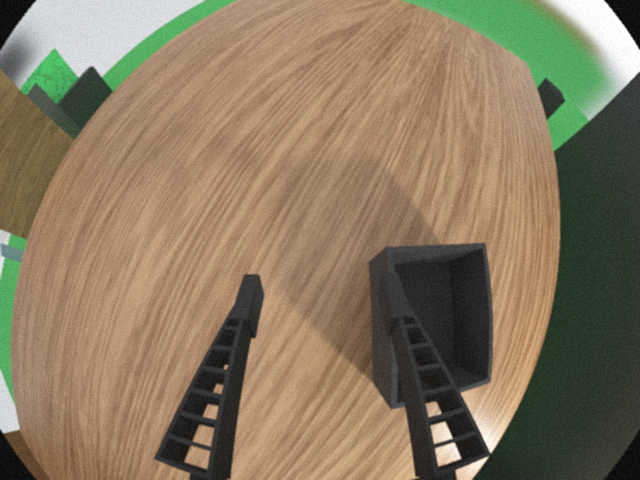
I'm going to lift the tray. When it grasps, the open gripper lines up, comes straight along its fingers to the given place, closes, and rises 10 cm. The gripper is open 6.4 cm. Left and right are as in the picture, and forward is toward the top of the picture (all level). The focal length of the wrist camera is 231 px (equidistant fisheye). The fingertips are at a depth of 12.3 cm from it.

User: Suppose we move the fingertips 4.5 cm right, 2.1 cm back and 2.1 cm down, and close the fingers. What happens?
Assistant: It's held firmly, and lifts cleanly.
